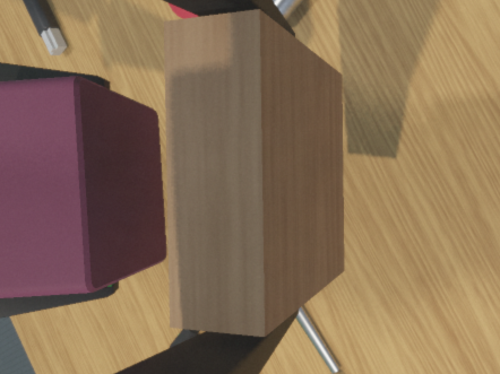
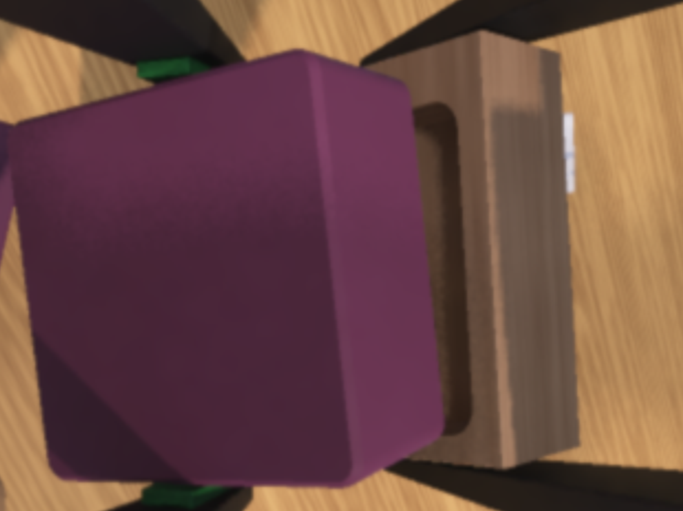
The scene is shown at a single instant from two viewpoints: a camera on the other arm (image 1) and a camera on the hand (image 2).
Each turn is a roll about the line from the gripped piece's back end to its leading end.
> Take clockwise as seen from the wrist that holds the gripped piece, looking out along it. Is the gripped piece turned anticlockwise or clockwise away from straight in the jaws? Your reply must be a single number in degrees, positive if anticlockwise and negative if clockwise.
5
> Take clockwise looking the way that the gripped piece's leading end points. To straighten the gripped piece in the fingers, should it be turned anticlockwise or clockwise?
clockwise
